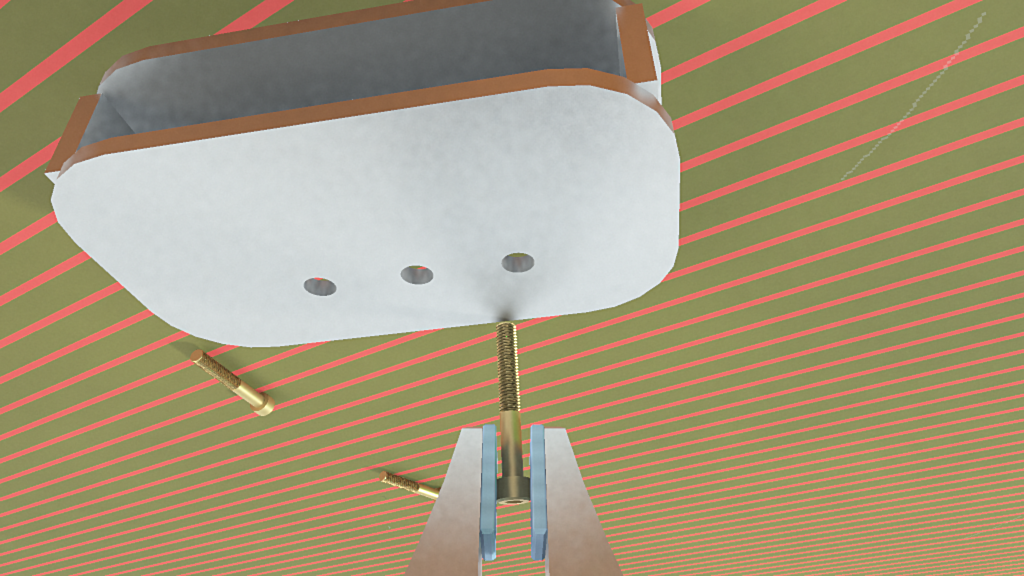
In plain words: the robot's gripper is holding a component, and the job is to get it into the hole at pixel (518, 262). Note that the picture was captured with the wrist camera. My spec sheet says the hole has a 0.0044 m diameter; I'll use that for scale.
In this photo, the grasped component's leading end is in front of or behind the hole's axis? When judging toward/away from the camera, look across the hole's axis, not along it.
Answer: behind

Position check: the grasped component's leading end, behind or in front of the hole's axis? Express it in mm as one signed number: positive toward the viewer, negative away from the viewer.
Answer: -15

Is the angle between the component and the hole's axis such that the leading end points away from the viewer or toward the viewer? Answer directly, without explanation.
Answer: toward

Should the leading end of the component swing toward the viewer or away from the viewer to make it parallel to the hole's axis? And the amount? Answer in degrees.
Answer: 10° away
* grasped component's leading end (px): (505, 325)
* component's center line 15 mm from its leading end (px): (510, 425)
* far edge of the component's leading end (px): (505, 329)
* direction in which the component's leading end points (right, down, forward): [-0.05, -0.91, 0.42]
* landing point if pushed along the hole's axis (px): (505, 323)
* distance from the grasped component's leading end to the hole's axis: 15 mm
